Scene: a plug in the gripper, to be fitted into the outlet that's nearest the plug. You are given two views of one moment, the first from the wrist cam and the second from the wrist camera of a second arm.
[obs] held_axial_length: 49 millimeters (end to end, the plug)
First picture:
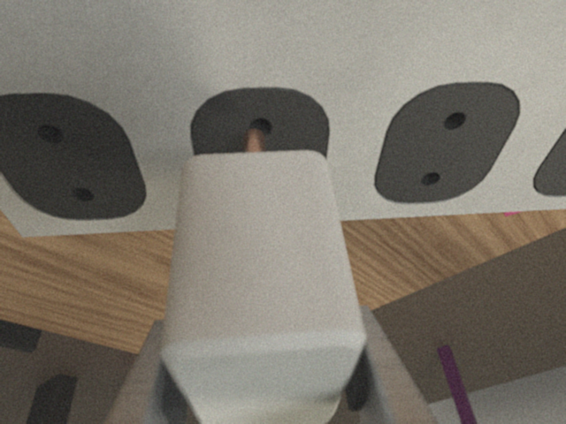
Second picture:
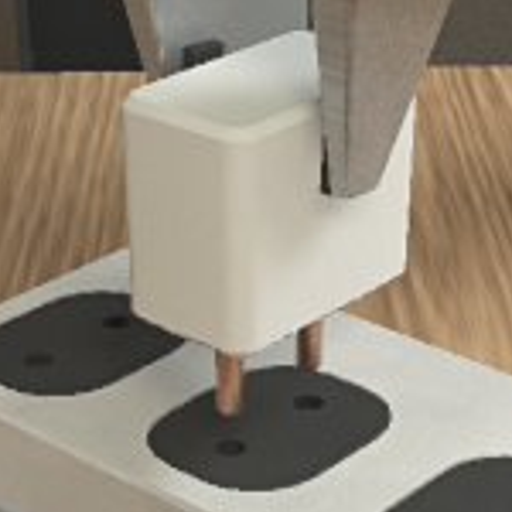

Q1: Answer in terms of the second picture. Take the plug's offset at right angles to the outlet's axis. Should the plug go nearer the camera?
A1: Yes
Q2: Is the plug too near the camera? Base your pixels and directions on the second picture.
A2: No
